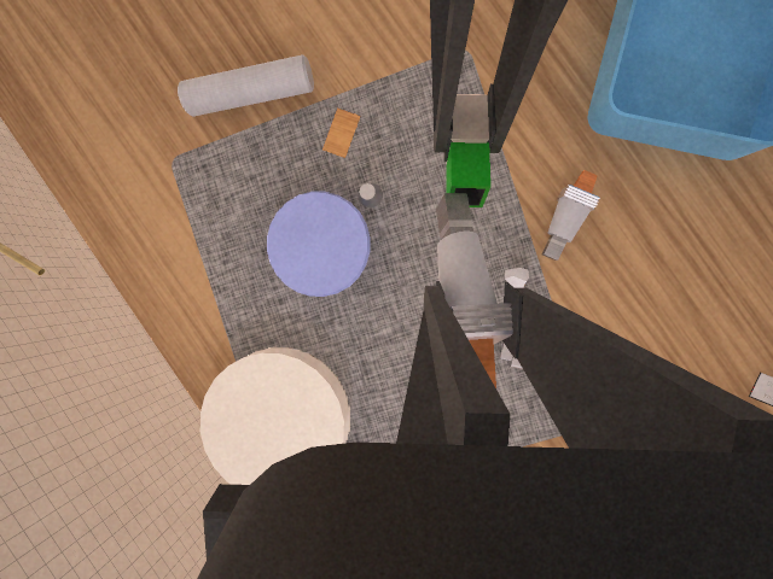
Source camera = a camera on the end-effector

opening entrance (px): [467, 197]
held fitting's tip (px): [450, 200]
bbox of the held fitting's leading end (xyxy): [436, 193, 466, 207]
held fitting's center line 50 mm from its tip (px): [470, 324]
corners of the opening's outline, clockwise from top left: [456, 188], [484, 189], [478, 205], [452, 204]
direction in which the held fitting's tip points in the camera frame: [-0.10, -0.95, 0.29]
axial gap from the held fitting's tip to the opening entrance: 1.9 mm
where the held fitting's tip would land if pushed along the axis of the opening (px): [450, 196]
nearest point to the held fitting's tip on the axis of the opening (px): [467, 201]
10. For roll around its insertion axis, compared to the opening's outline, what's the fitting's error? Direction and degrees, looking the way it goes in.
Clockwise 11°
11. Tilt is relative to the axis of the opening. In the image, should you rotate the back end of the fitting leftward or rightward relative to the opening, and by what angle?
Leftward, 7°
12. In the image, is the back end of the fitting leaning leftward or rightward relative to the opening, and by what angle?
Rightward, 7°
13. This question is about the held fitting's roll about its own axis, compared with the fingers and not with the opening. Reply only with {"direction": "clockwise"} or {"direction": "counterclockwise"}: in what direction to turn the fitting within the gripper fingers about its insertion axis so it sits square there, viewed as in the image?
{"direction": "counterclockwise"}
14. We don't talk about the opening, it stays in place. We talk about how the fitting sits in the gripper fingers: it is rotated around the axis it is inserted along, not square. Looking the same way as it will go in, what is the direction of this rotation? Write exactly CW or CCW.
CW
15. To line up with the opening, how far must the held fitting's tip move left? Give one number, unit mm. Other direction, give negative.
-6.6
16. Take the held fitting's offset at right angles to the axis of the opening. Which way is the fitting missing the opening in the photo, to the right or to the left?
It's missing it to the left.
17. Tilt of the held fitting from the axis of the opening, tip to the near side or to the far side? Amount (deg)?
0°
